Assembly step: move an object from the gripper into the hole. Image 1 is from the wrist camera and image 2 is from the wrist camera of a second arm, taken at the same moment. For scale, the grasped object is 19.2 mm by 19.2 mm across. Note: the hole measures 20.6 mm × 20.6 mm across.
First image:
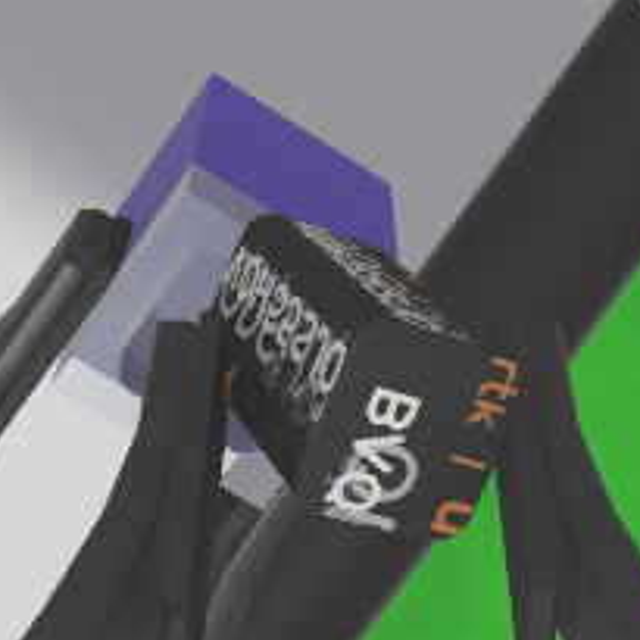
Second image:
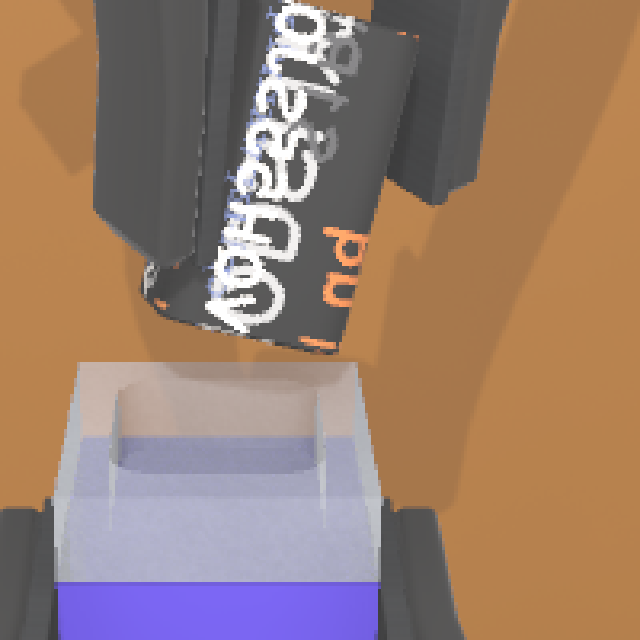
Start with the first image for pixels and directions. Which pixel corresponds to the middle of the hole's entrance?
(226,356)
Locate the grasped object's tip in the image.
(295,309)
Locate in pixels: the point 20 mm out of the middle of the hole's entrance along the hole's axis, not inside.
(214,448)
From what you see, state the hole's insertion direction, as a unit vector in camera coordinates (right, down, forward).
[0.00, -0.31, 0.95]
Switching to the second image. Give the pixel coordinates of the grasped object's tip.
(235,323)
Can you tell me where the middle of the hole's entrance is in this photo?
(217,423)
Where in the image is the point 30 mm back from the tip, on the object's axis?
(307,41)
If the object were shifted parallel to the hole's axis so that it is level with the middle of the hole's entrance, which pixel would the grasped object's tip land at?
(234,373)
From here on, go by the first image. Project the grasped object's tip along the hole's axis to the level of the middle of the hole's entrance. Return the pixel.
(296,287)
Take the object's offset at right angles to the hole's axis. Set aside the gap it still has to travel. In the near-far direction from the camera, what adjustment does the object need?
Move it farther from the camera.
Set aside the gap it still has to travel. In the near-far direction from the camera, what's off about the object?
It's too near the camera.
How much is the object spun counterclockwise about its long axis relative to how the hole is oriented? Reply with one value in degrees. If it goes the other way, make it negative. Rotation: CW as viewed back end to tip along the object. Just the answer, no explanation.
9
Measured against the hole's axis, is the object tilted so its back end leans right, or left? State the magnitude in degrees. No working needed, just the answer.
right, 20°
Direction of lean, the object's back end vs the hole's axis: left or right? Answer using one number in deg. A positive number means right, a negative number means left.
20
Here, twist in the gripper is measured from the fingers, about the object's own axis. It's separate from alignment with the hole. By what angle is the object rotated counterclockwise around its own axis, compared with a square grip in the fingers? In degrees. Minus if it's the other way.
-25
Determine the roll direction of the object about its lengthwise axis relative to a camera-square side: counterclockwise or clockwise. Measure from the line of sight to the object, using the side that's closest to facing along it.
counterclockwise
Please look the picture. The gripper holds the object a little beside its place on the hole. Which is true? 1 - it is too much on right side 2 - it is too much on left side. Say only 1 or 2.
1
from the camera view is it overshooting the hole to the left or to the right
to the right
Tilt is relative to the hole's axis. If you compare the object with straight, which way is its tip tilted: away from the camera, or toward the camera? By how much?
Away from the camera, 7 degrees
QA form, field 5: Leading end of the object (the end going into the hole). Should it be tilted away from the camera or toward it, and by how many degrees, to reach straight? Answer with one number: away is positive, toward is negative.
-7°
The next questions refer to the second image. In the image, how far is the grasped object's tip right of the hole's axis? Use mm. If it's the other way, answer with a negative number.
1.7
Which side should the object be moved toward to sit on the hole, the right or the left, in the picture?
left
